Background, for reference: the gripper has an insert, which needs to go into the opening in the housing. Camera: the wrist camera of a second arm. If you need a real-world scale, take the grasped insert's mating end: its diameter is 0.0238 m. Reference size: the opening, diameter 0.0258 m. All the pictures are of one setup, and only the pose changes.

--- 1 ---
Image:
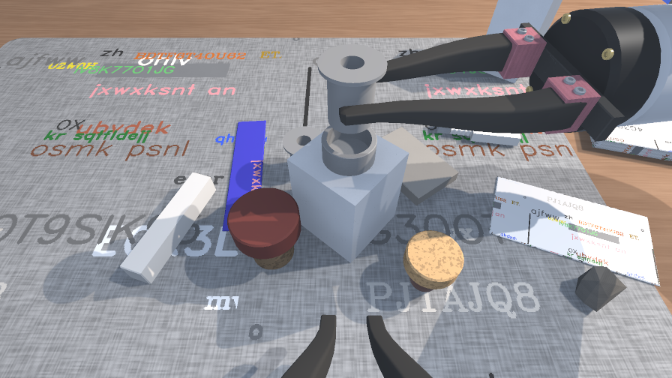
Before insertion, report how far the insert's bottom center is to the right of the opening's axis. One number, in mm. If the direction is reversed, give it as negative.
0.0
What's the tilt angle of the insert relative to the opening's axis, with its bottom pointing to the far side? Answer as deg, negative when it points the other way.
0.0
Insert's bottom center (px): (350, 118)
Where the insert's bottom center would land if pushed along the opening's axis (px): (349, 138)
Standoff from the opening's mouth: 14.1 mm

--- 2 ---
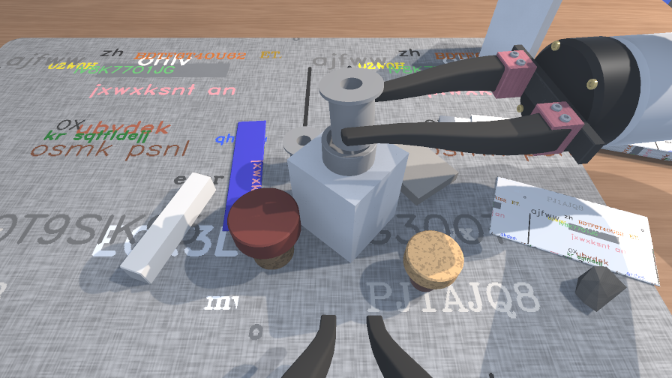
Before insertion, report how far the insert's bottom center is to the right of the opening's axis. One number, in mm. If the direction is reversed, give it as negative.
2.1
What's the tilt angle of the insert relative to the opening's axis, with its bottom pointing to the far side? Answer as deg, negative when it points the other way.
-4.5
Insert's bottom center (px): (353, 137)
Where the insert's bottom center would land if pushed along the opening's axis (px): (352, 139)
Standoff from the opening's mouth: 1.9 mm

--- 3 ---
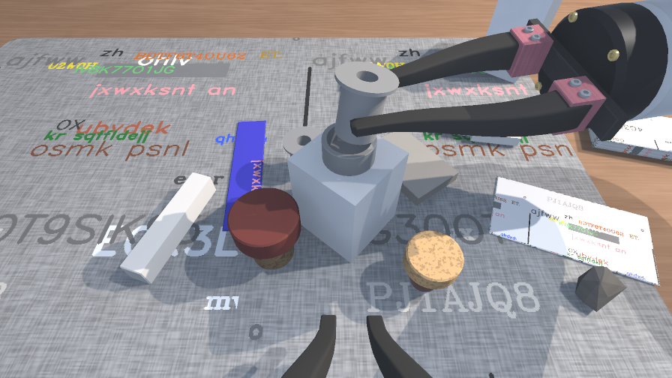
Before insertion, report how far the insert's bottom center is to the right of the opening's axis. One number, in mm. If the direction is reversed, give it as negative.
3.4
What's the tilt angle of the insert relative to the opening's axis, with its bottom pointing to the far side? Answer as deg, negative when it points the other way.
-7.5
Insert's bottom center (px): (355, 131)
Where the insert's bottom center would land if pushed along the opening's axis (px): (355, 137)
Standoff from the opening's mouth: 4.2 mm

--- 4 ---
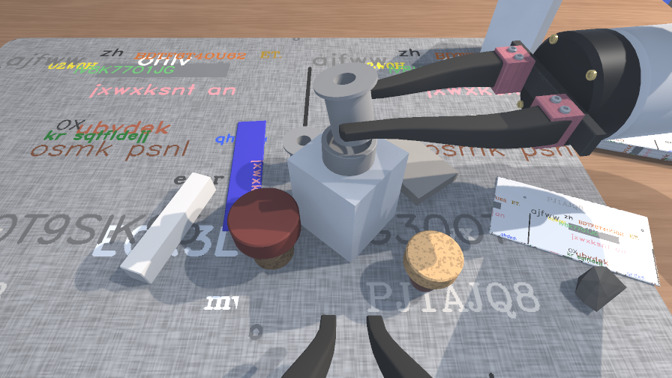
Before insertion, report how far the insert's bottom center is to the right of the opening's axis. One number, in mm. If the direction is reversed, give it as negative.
2.5
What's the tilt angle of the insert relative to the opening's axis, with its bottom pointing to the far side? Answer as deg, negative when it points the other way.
-4.7
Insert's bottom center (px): (353, 132)
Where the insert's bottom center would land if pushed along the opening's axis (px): (353, 137)
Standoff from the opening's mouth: 3.9 mm

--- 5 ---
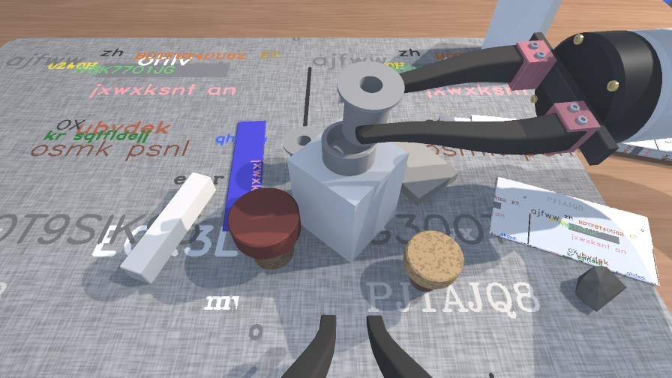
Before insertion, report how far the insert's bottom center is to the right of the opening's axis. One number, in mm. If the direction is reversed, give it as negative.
7.6
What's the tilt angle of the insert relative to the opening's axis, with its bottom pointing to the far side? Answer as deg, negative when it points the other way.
8.6
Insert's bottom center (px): (363, 129)
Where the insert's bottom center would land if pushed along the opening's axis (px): (362, 136)
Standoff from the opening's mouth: 5.2 mm

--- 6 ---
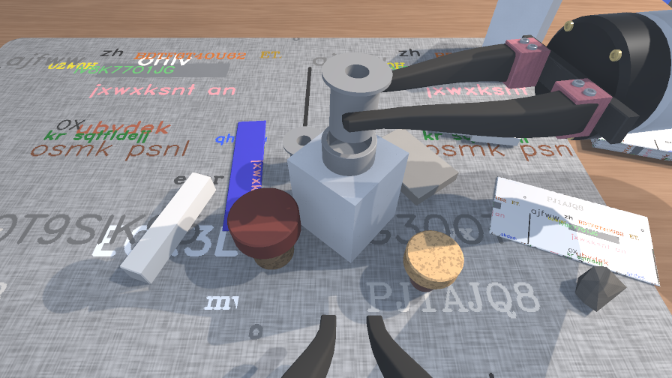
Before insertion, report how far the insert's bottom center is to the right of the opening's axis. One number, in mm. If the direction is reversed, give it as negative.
1.0
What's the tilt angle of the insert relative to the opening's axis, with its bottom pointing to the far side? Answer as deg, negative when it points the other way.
-0.7
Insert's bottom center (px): (351, 127)
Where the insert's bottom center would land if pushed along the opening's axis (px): (350, 145)
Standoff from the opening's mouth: 13.1 mm

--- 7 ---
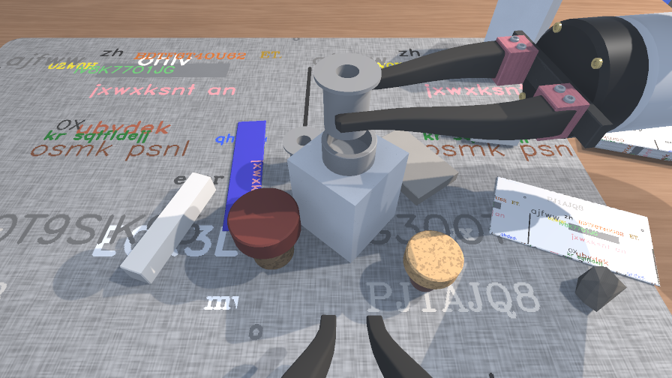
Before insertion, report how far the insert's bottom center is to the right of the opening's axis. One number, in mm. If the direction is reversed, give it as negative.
-2.1
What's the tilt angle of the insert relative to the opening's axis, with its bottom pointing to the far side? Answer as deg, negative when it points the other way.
0.0
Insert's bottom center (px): (345, 125)
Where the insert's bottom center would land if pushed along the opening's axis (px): (345, 137)
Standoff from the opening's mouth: 9.4 mm

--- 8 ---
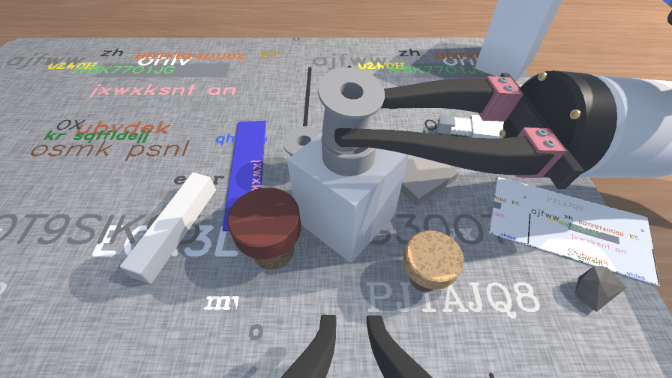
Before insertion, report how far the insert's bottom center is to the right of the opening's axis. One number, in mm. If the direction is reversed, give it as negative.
-3.5
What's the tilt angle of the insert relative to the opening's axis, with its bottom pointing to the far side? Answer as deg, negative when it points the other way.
8.2
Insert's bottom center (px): (343, 134)
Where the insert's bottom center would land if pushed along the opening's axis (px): (343, 138)
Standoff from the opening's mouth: 3.0 mm
